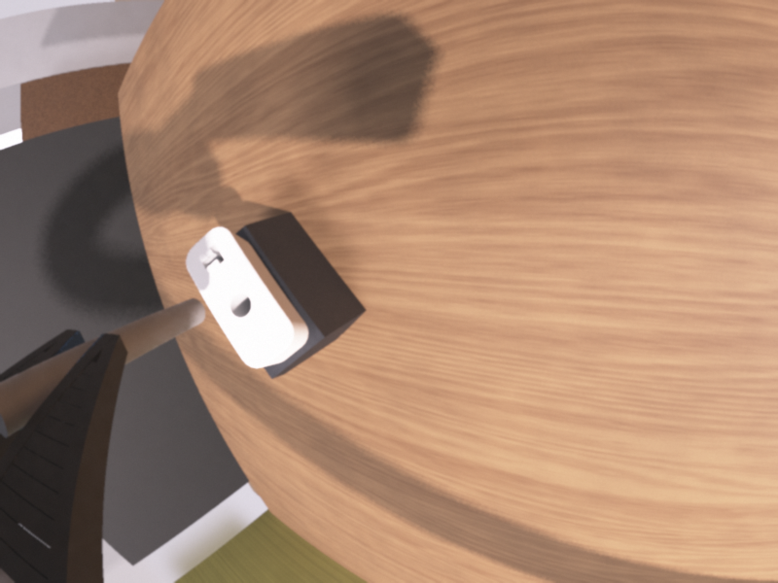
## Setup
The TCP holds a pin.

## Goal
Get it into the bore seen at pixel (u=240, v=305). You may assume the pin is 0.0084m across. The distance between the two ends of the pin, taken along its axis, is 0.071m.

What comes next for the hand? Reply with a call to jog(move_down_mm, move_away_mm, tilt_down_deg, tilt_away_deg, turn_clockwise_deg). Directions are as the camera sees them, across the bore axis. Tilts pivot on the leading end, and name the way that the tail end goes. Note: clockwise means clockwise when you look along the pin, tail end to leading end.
jog(-4.4, -7.4, -18, 1, 0)
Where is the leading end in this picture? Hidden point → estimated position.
(194, 311)
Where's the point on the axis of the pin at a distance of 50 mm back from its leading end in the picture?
(74, 370)
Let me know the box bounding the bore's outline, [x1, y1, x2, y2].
[230, 293, 251, 317]
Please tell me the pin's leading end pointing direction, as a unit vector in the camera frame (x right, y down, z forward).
[0.03, -0.19, 0.98]
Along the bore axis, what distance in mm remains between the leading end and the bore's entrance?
18 mm
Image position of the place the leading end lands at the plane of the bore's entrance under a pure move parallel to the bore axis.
(221, 314)
